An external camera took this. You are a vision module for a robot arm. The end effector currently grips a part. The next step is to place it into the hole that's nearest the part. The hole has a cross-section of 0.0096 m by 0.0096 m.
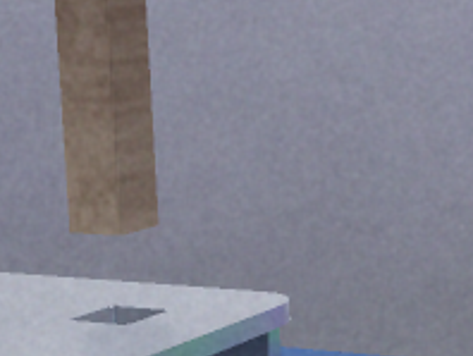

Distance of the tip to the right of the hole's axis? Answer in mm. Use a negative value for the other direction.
0.0
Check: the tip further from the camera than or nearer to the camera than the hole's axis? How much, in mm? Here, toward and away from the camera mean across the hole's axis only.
0.0 mm
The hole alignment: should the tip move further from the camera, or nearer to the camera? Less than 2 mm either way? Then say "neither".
neither
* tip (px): [114, 228]
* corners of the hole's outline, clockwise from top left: [67, 319], [112, 304], [170, 309], [126, 324]
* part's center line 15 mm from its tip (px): [107, 116]
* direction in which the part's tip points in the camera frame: [0.02, 0.99, 0.15]
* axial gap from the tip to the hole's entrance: 11.7 mm
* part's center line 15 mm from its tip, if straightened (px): [108, 116]
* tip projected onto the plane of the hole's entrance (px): [119, 314]
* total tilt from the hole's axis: 0°
